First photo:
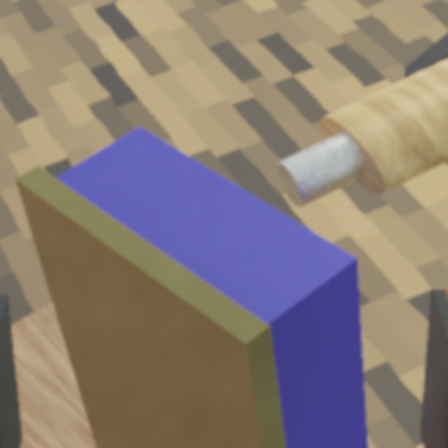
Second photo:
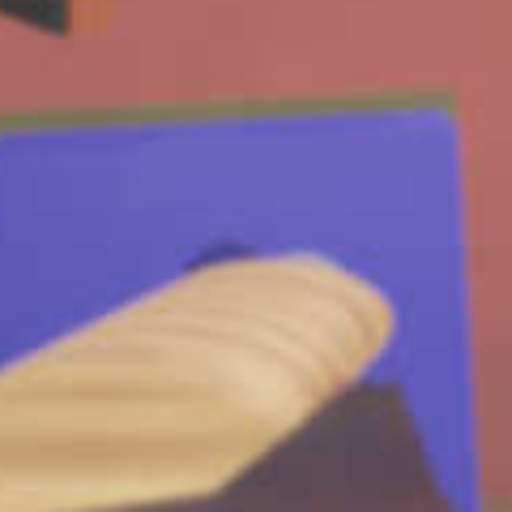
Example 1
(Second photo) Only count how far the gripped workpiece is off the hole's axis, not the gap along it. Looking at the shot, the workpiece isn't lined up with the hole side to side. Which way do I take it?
Left

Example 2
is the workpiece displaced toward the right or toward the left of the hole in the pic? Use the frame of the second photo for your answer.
toward the right

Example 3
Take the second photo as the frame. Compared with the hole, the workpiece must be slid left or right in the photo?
Left

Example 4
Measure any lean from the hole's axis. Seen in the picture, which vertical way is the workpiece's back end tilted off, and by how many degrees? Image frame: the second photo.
Up, 3.0°

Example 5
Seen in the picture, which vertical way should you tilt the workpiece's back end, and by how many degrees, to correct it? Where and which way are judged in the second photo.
Down, 3.0°

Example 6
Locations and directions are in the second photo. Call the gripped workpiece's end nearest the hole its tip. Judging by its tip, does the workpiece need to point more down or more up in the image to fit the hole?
up

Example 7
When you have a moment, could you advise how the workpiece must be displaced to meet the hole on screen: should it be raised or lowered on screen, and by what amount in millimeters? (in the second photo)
Lowered, 2 mm

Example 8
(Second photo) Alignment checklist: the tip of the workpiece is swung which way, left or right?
right
